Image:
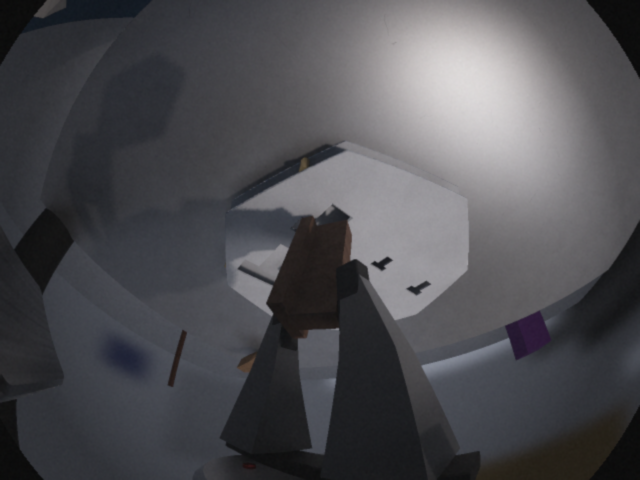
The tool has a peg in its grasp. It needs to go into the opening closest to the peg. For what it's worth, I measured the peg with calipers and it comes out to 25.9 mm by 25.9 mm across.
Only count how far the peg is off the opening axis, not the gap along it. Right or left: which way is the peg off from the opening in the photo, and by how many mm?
Right, 2.3 mm

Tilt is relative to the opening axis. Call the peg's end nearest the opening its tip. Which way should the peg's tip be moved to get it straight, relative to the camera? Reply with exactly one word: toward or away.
toward

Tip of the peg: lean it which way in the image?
Left

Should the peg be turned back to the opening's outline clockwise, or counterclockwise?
counterclockwise

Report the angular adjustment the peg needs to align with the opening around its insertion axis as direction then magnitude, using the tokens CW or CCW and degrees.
CCW 31

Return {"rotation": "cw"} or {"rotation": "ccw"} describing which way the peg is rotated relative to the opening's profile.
{"rotation": "cw"}
